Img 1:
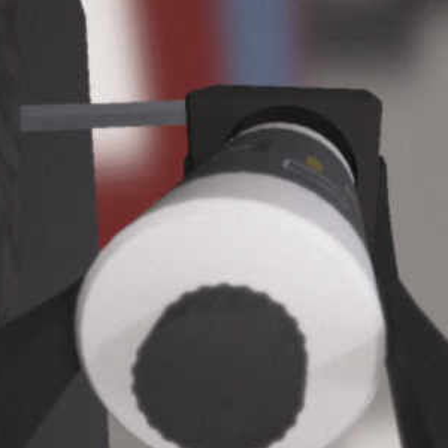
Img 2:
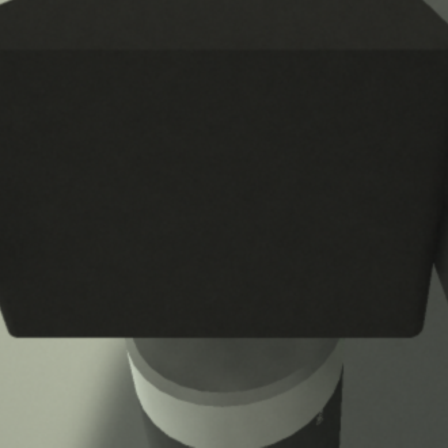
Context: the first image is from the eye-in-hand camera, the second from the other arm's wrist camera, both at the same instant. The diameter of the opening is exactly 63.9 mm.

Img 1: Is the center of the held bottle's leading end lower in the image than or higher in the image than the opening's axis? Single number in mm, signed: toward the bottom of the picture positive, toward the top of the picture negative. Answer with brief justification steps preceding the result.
Leading end at (281, 199), opening at (286, 179)
Gap along the axis ≈ 22.2 mm
Pushed straight in, it lands at (285, 187)
Its miss has a component of 7.8 px toward the bottom of the picture
Scale that way ≈ 2.21 px/mm
Offset = 7.8 / 2.21 = 3.5 mm
Final answer: 3.5
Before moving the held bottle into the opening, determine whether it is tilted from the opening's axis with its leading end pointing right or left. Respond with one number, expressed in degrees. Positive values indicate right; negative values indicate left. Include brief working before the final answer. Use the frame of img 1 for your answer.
Leading end at (281, 199)
50 mm back along its center line: (269, 235)
If it were straight, that would be at (270, 235)
The difference has a component of 1.1 px left
At about 3.05 px/mm, that's 1.1 / 3.05 = 0.4 mm
Its tail end leans asin(0.4 / 50) = 0° that way
Final answer: 0
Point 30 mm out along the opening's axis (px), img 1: (282, 195)
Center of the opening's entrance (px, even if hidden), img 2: (230, 227)
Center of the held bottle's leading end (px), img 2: (236, 298)
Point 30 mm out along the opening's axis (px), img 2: (236, 308)
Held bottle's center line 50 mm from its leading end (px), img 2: (246, 411)
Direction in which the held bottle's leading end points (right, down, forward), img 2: [-0.01, -0.90, -0.44]
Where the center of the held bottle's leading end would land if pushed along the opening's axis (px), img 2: (232, 235)
